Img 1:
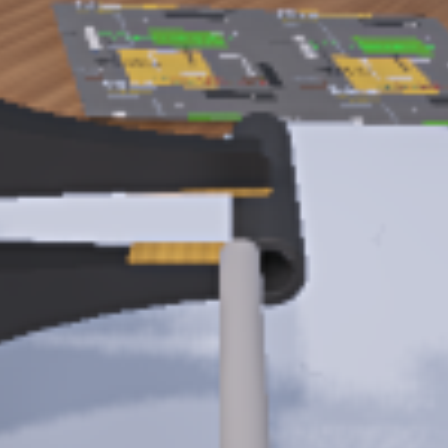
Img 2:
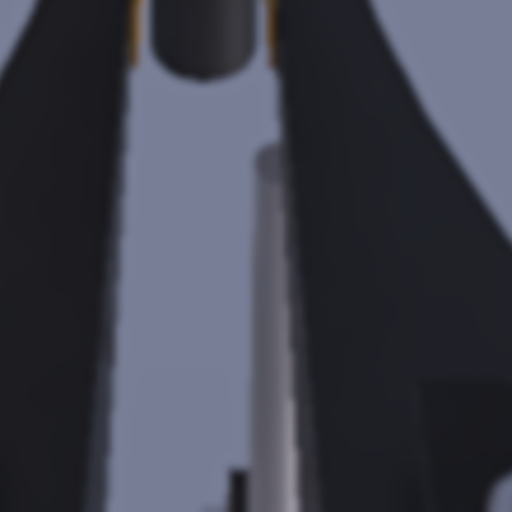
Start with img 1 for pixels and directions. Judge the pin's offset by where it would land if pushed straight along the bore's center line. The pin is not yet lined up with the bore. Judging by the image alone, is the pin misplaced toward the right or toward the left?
Toward the left

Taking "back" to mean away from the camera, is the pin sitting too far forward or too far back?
too far forward

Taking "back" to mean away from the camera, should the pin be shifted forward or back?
back
